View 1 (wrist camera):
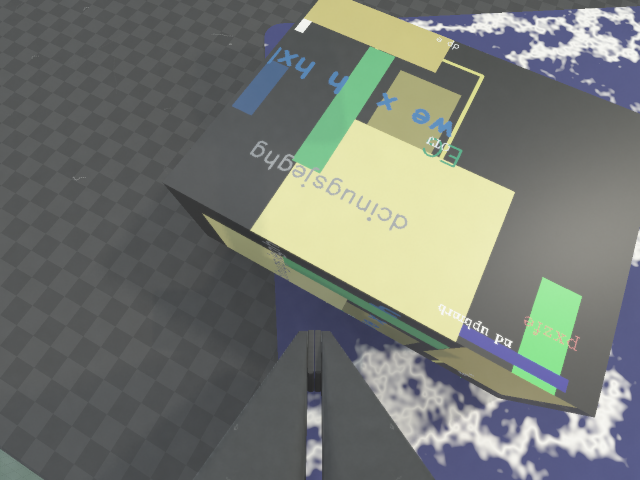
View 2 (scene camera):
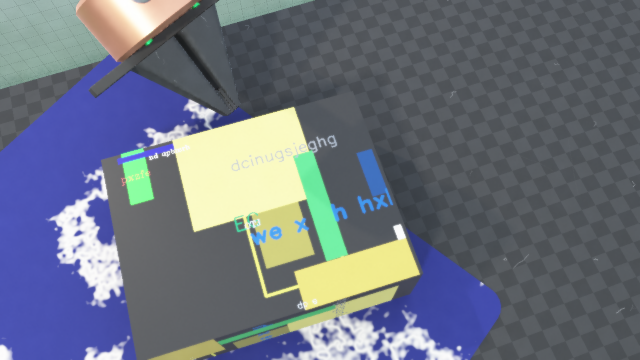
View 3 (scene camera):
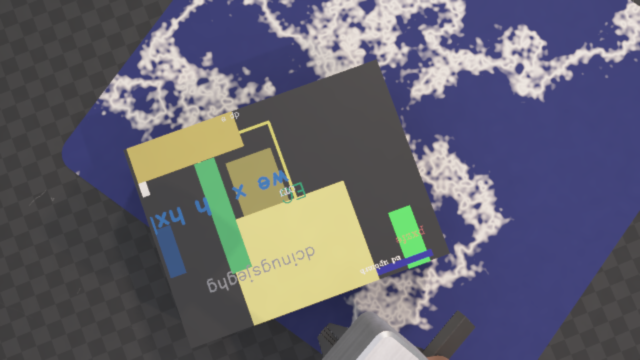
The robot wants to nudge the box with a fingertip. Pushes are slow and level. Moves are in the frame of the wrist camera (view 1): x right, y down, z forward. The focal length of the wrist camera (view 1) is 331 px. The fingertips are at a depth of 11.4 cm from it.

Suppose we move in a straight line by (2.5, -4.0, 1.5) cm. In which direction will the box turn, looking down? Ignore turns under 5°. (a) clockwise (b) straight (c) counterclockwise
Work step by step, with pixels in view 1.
The push goes from (314, 339) to (380, 226).
In view 1, it goes mostly up.
The center of mass is at (407, 186). Projected to the push's height, it's at (412, 176).
The push's line passes through the center of mass.
Pushing up, through the center of mass, slides it with almost no turn.
Answer: b

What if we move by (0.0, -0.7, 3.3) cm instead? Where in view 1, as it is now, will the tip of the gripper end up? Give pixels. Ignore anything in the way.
(315, 301)

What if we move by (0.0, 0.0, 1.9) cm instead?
(315, 325)

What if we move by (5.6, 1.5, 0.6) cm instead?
(470, 377)
